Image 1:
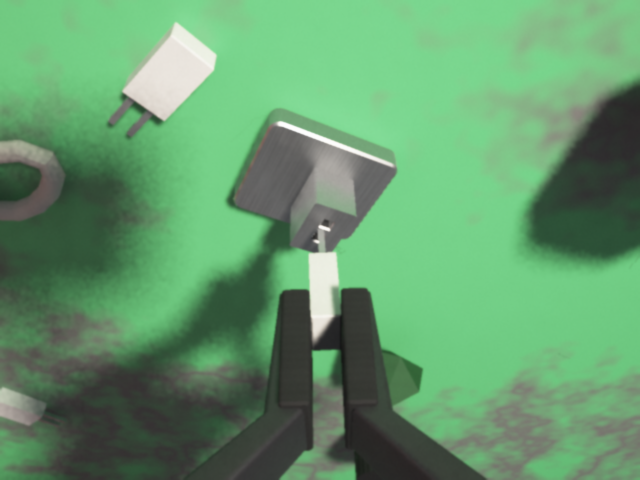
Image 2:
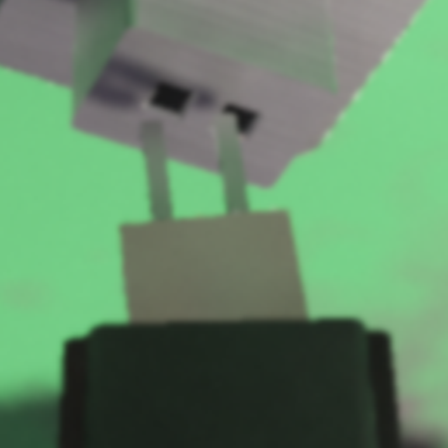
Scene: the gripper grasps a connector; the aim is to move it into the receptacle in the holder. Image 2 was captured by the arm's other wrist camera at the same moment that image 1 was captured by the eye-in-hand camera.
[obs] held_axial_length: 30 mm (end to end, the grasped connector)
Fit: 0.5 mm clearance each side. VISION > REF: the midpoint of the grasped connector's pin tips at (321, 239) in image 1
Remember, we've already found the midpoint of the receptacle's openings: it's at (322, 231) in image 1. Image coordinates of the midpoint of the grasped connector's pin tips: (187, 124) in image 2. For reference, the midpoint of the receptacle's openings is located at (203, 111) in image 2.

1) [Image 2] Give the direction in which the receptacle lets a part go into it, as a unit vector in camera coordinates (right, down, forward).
[-0.01, -0.72, 0.69]
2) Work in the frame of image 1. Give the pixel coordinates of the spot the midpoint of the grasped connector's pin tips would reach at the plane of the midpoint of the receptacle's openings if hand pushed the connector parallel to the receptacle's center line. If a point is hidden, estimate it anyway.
(321, 234)
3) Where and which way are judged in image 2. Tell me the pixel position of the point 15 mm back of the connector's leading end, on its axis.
(211, 291)
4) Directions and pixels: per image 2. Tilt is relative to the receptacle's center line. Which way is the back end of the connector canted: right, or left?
It's canted right.
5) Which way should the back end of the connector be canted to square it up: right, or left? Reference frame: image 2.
It should be canted left.
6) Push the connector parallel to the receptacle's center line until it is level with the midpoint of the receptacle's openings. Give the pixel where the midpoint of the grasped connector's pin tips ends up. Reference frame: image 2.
(187, 108)
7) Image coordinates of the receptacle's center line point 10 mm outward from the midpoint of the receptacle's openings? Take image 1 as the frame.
(323, 262)
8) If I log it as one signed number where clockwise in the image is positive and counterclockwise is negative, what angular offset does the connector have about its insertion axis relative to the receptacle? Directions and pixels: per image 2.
-26.5°
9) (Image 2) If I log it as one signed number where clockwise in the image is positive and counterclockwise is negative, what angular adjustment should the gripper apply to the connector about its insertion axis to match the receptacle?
26.5°
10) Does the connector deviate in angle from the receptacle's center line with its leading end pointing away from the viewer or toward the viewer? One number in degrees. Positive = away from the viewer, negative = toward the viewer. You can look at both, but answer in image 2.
-1.3
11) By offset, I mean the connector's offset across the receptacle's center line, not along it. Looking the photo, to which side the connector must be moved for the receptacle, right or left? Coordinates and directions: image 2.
Right
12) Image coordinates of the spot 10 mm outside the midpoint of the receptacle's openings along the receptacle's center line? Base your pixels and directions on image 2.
(205, 216)
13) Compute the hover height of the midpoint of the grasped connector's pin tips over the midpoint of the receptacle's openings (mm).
1.6 mm
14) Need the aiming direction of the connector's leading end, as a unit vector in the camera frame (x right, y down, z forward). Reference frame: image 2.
[-0.11, -0.73, 0.67]
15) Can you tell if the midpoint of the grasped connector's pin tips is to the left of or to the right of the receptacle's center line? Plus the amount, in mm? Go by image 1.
Left, 0.3 mm
